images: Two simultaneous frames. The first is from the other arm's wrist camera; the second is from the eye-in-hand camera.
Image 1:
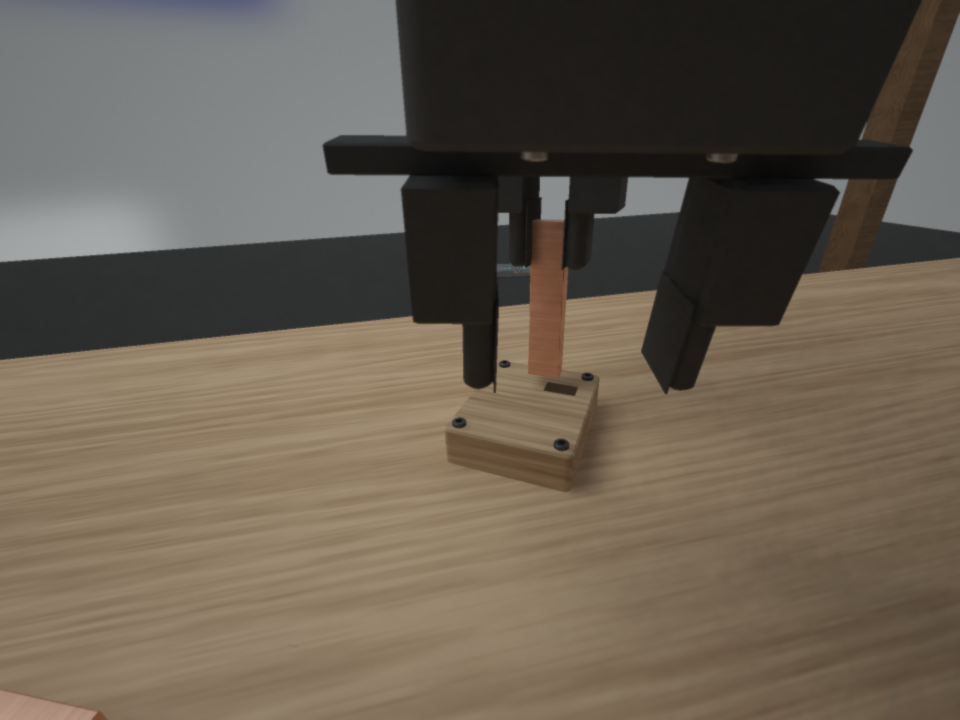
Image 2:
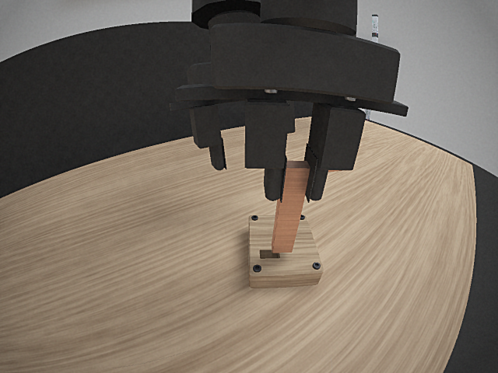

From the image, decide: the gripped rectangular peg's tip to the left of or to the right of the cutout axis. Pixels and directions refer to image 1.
left
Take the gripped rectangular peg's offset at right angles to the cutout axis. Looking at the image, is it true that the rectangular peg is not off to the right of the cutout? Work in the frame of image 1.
Yes
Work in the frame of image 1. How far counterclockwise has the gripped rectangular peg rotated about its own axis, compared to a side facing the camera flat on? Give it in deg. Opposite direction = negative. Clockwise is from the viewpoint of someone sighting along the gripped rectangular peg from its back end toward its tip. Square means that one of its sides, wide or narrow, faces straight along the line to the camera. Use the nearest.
-14
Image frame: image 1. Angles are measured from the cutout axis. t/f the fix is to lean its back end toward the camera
true
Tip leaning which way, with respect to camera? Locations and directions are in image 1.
Toward the camera.
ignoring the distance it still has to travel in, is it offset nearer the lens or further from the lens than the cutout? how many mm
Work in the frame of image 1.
further from the lens, 2.4 mm
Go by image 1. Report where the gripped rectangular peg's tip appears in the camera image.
(544, 372)
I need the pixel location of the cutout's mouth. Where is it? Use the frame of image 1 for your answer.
(560, 388)
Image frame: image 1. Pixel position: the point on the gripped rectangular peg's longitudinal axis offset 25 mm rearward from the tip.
(547, 322)
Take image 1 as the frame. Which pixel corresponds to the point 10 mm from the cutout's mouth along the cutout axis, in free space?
(561, 370)
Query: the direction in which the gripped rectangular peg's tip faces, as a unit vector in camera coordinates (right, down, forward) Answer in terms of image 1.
[0.02, 0.92, 0.40]
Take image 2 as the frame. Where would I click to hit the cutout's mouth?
(269, 254)
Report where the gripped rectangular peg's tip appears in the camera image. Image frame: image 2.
(281, 248)
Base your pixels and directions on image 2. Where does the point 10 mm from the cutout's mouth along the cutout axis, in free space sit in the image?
(270, 244)
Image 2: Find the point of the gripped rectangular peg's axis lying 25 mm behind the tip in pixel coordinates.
(286, 223)
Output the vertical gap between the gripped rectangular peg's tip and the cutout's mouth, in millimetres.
6.9
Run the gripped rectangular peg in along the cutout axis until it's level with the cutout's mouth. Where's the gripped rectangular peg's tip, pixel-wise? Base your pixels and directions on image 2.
(280, 254)
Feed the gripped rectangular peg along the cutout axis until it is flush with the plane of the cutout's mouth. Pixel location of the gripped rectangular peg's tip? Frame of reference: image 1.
(544, 385)
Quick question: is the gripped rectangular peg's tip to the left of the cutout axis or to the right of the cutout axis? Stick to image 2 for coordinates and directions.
right
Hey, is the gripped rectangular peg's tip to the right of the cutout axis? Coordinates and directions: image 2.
yes
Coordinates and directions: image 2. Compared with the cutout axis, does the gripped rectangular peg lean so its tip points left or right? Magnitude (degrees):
1° left
